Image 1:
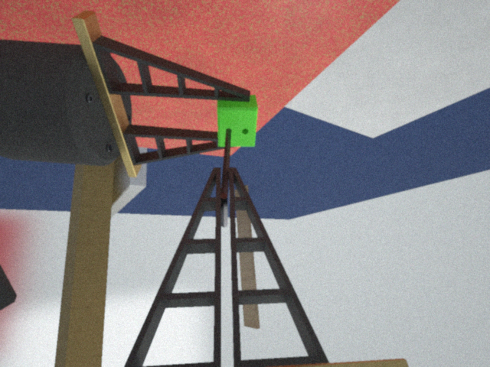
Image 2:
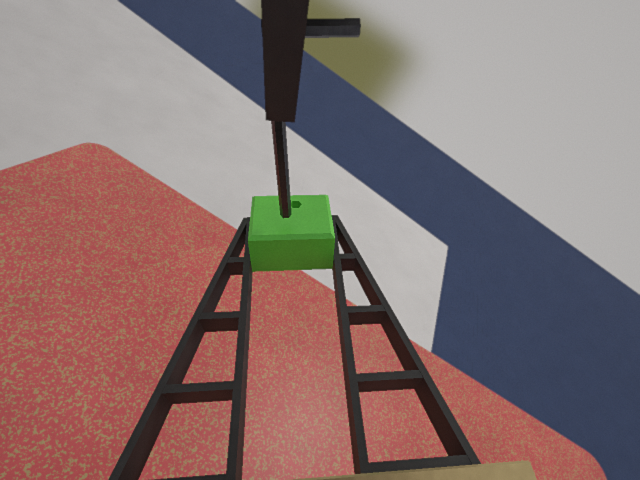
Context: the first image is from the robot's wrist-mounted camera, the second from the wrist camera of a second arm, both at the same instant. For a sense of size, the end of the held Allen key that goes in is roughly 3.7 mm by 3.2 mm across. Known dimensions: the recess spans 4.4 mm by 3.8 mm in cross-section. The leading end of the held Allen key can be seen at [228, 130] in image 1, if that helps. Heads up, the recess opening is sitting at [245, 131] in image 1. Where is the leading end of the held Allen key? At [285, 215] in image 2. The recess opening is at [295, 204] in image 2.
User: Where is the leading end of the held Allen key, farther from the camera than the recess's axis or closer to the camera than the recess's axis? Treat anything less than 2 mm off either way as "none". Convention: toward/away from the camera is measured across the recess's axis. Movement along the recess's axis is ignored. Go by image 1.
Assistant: closer

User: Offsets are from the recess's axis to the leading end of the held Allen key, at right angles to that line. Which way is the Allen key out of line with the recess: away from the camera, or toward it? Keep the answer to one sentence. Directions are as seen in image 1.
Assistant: It is out of line toward the camera.
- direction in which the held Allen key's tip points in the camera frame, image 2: [-0.01, 0.68, 0.74]
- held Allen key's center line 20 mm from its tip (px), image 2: [281, 163]

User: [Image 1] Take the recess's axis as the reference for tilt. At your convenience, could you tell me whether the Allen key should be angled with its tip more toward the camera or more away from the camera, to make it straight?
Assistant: Toward

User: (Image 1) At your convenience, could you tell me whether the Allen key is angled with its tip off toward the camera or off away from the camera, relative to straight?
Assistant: Away
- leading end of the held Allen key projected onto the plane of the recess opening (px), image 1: [228, 126]
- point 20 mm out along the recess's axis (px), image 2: [294, 153]
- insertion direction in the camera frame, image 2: [-0.03, 0.72, 0.69]

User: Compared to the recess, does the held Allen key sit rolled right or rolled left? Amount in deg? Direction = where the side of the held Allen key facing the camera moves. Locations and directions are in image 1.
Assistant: Hard to tell from this view: somewhere between 17 degrees left and 19 degrees right. I'd look again from closer, or from another side.

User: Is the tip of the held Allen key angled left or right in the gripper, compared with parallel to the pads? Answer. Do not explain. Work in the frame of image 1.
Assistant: right
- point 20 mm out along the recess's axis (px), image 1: [247, 152]
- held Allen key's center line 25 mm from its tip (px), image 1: [226, 157]
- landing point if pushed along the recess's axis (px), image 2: [286, 223]

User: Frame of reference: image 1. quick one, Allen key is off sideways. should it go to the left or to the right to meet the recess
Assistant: to the right

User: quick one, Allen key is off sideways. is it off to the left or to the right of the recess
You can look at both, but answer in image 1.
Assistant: to the left

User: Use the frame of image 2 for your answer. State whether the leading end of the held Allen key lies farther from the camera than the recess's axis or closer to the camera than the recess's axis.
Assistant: closer

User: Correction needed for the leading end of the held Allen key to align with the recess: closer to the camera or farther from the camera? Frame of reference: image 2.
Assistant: farther
